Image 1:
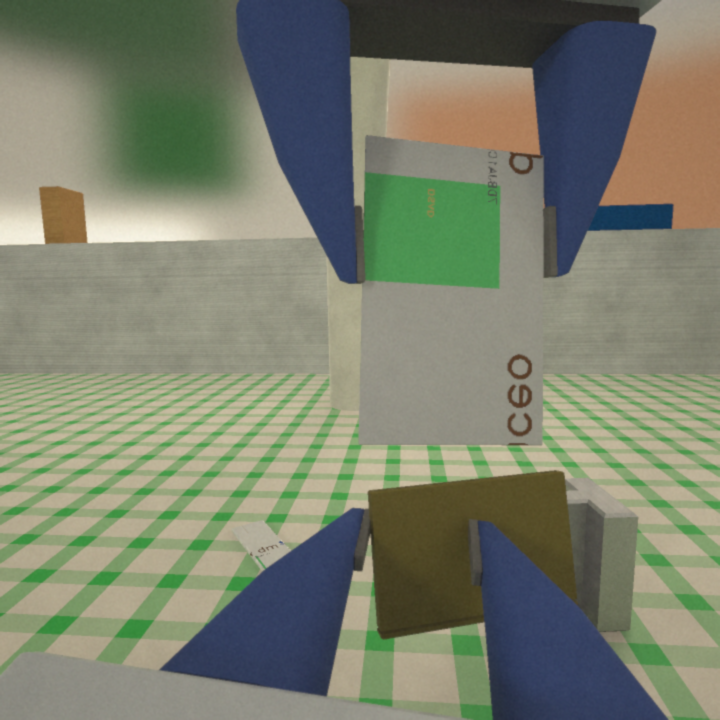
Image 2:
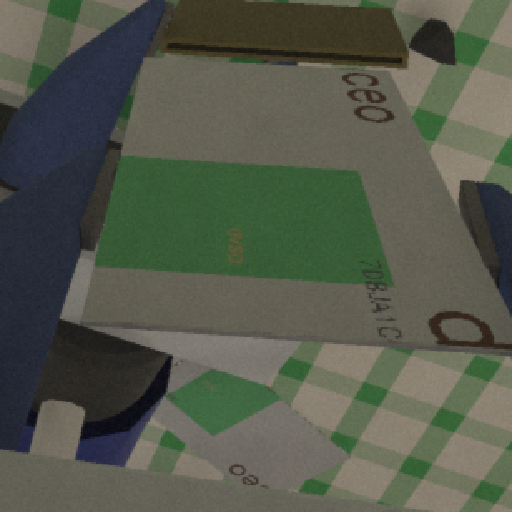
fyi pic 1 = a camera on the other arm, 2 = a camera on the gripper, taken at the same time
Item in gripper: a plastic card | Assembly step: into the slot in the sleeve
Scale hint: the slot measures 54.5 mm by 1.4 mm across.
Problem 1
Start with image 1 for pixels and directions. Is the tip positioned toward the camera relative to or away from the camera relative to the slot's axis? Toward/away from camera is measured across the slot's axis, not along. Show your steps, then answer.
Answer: Image 1: tip at (453, 445), slot at (468, 480)
Image 2: tip at (265, 65), slot at (282, 53)
Let g be the gap along the axis, d the offset away from image 1's camera, and s the offset to the right in image 1
s ≈ -3.4 mm
In image 1 it looks 9.8 mm out along the axis: 0.99 g + 0.16 d = 9.8
In image 2 it looks 3.0 mm out along the axis: 0.32 g - 0.88 d + 0.36 s = 3.0
Solving: g = 10.1 mm, d = -1.1 mm
Answer: toward

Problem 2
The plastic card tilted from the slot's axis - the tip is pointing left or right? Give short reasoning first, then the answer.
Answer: Tip at (453, 445)
50 mm back along its center line: (455, 268)
If it were straight, that would be at (438, 270)
The difference has a component of 17.1 px right
At about 3.54 px/mm, that's 17.1 / 3.54 = 4.8 mm
Its back end leans asin(4.8 / 50) = 6° that way, so its tip points left
Answer: left

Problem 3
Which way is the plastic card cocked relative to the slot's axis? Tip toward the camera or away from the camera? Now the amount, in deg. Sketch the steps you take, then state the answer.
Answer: Tip at (453, 445)
50 mm back along its center line: (455, 268)
If it were straight, that would be at (438, 270)
The difference has a component of 0.5 px toward the camera
At about 0.85 px/mm, that's 0.5 / 0.85 = 0.6 mm
Its back end leans asin(0.6 / 50) = 1° that way, so its tip points away from the camera
Answer: away, 1°

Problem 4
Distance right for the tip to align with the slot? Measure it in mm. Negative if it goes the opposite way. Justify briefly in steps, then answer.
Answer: Tip at (453, 445), slot at (468, 480)
Gap along the axis ≈ 10.1 mm
Pushed straight in, it lands at (456, 481)
Its miss has a component of 12.2 px left
Scale that way ≈ 3.64 px/mm
Offset = 12.2 / 3.64 = 3.4 mm
Answer: +3.4

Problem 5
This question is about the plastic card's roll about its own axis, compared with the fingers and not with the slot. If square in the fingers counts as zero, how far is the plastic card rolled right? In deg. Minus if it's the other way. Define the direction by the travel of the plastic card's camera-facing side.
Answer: -1

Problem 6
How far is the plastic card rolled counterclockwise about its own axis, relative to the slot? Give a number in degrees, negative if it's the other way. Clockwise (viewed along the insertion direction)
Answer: -1
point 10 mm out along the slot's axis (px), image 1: (465, 444)
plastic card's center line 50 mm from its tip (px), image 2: (281, 183)
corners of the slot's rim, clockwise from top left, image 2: (169, 42), (398, 57), (398, 63), (169, 48)
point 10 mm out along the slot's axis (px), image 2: (281, 67)
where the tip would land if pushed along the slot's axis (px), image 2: (266, 51)

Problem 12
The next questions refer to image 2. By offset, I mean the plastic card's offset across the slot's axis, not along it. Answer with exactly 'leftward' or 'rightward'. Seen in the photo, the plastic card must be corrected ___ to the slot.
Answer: rightward

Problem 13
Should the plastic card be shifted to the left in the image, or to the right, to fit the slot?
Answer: It should be shifted to the right.
